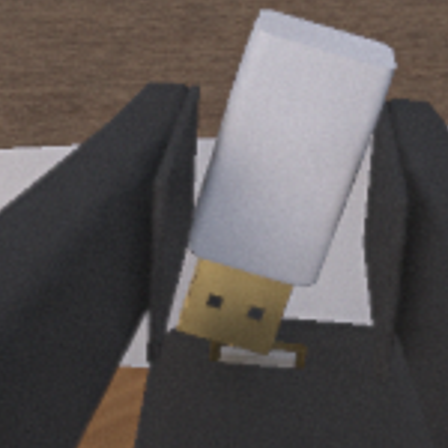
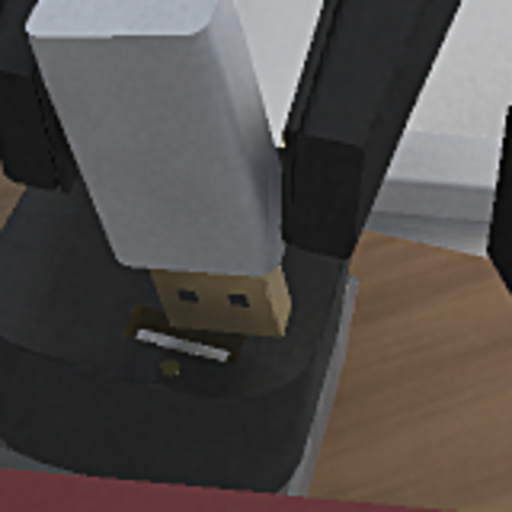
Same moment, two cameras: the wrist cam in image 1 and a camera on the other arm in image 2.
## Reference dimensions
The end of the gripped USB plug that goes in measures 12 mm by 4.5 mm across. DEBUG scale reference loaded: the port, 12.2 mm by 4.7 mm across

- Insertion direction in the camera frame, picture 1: [-0.02, 0.85, 0.53]
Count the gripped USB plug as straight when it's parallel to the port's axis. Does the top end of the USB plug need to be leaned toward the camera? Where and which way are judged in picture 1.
Yes
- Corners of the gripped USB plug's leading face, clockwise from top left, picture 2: (182, 294), (292, 303), (282, 339), (170, 328)
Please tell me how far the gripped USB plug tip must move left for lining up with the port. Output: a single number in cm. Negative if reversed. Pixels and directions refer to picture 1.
-0.5
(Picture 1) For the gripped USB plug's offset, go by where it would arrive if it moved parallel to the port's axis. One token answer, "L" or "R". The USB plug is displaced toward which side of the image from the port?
L
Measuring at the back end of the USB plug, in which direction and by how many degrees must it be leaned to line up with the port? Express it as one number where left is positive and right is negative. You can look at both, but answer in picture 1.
+14°
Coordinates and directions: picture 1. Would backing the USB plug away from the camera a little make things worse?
No
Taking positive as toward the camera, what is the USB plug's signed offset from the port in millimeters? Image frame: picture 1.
+1 mm
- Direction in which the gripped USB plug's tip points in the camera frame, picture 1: [-0.27, 0.87, 0.41]
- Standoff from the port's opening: 0.3 cm
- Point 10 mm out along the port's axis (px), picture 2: (188, 265)
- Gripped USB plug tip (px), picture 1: (223, 334)
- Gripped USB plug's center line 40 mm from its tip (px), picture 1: (322, 51)
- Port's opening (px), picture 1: (257, 352)
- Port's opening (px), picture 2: (184, 333)
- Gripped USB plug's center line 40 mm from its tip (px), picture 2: (129, 16)
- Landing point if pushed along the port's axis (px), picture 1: (222, 354)
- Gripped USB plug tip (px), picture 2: (230, 315)
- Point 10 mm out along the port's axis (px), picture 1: (261, 291)
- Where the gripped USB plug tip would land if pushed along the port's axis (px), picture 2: (229, 337)
